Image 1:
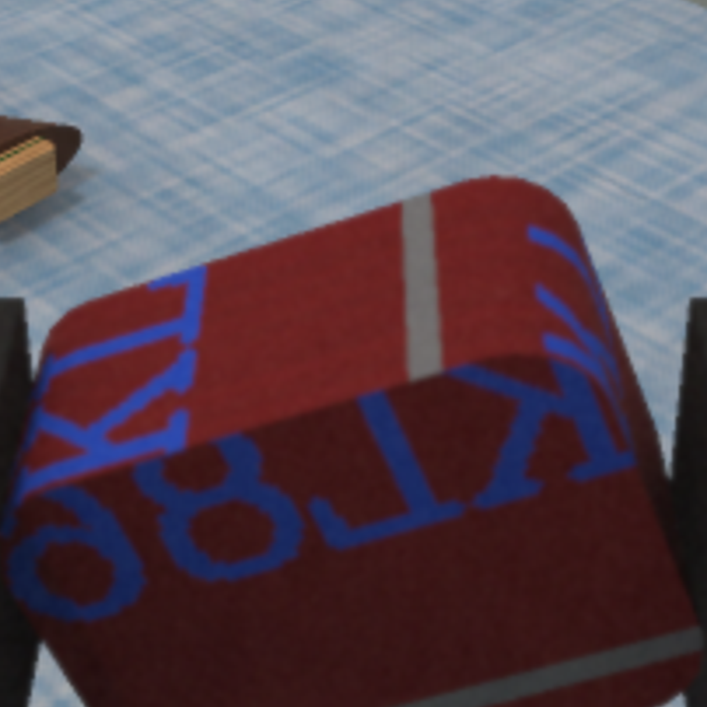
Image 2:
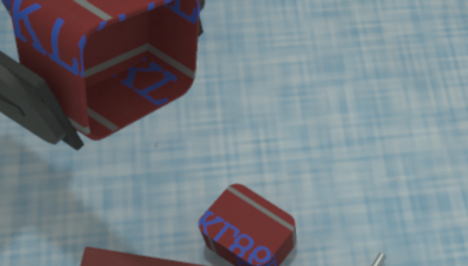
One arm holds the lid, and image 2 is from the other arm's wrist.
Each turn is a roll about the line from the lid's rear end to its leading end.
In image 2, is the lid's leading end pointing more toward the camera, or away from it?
Toward
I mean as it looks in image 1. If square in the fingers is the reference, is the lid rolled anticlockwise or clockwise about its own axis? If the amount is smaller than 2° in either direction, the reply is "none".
Anticlockwise
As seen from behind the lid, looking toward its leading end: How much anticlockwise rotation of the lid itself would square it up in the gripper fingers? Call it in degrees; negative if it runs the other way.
-21
